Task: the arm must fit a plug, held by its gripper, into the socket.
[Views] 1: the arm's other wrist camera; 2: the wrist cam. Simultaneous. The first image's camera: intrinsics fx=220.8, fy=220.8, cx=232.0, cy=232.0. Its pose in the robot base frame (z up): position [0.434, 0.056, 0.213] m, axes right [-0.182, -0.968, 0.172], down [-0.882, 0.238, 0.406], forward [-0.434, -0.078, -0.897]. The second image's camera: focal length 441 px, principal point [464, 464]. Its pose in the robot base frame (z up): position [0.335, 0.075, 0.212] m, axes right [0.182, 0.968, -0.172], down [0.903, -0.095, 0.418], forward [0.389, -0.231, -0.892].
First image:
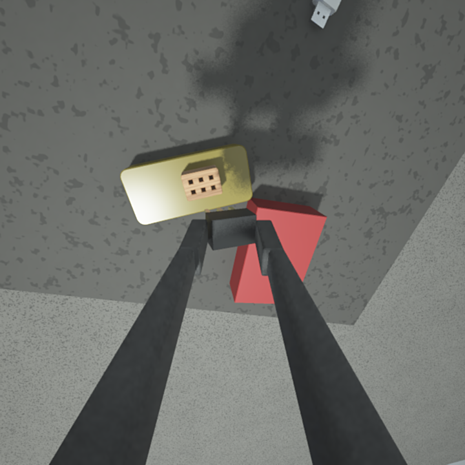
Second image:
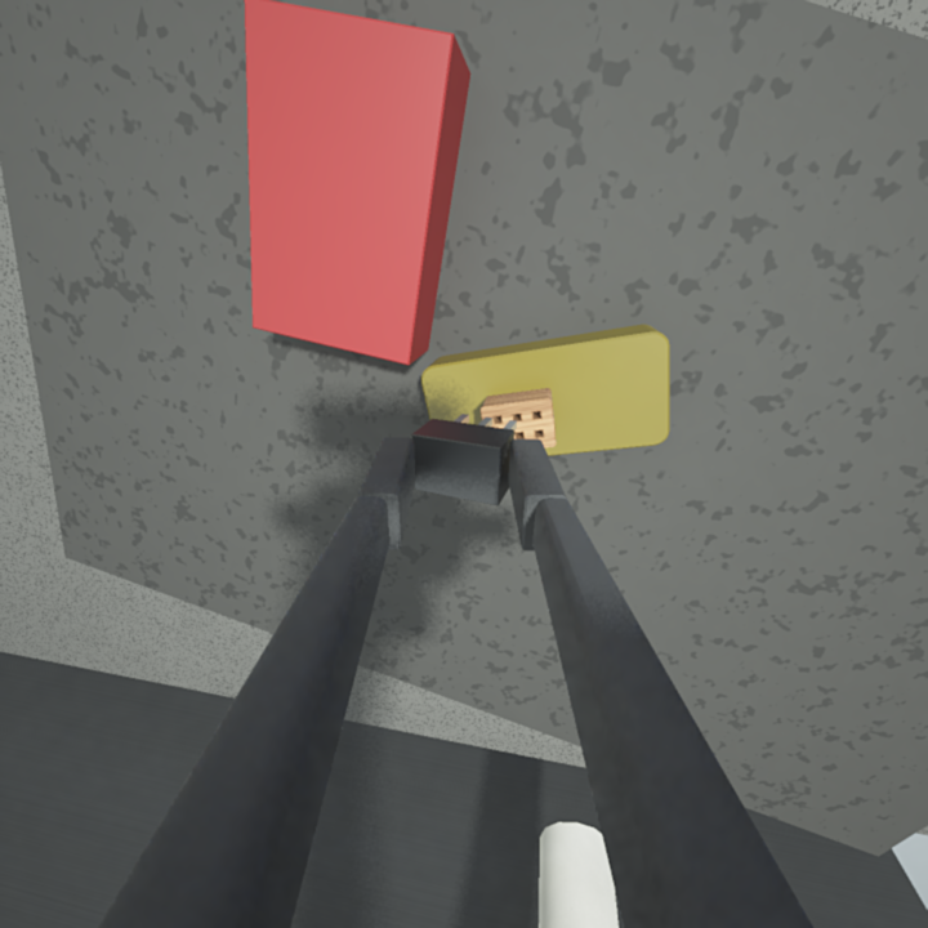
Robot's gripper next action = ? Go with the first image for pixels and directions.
Swing the plug's rear end 11° left, pivoting on its tip. Roll it 11° counterclockwise, as seen from its rear end. Move the plug 7.8 mm left and 11.9 mm up in the image. Then push it straight in.
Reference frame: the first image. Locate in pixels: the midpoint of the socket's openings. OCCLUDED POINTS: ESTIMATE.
[202, 184]
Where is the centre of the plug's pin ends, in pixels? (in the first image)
[218, 215]
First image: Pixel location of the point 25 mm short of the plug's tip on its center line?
[232, 229]
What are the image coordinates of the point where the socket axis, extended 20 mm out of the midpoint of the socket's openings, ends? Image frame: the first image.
[203, 191]
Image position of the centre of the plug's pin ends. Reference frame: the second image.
[488, 432]
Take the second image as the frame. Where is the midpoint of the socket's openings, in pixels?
[518, 427]
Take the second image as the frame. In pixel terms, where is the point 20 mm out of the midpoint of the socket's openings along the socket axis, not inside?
[514, 446]
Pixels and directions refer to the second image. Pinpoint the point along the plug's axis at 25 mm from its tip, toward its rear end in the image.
[460, 463]
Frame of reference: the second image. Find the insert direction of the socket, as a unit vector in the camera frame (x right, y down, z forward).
[0.17, -0.42, 0.89]
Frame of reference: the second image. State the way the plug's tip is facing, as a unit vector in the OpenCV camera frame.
[0.35, -0.40, 0.84]
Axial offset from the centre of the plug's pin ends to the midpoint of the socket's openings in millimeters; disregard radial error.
38.5 mm
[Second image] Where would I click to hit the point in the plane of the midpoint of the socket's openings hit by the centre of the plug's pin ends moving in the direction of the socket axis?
[500, 398]
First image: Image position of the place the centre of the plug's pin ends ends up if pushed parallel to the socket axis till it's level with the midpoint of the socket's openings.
[212, 199]
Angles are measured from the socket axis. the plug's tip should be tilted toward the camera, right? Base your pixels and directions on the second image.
no
